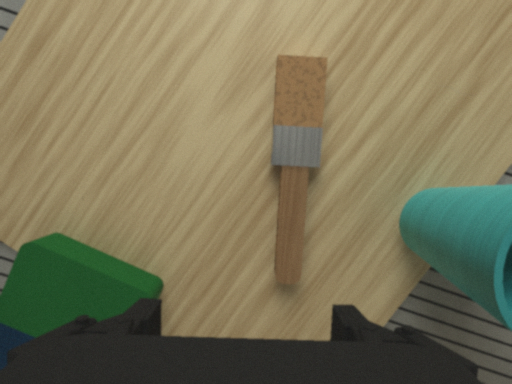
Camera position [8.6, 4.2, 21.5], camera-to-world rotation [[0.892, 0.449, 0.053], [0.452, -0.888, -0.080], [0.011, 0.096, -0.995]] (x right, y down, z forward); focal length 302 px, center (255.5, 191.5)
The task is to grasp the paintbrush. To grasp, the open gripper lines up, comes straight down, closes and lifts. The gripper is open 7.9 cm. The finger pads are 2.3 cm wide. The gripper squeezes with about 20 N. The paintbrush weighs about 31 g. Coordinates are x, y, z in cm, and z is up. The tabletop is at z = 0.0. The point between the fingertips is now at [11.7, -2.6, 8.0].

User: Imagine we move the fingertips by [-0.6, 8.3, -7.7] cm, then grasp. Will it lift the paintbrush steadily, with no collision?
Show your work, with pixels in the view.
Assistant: Open fingertips: [238, 158] and [350, 162]
Their height above the table: 0.3 cm
Way in: clear.
The fingers overlap it by 1.0 cm from their tips.
Width at the pads: 3.1 cm
Once gripped, the pads press on it head-on.
Weight: about 31 g
Center of mass: [294, 161], 0.1 cm horizontally from the middle of where it's gripped
The pads can hold that.
Answer: Yes

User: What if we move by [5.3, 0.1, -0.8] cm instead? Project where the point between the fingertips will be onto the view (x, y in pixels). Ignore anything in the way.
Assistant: [342, 359]

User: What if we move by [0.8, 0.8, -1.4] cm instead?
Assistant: [267, 303]
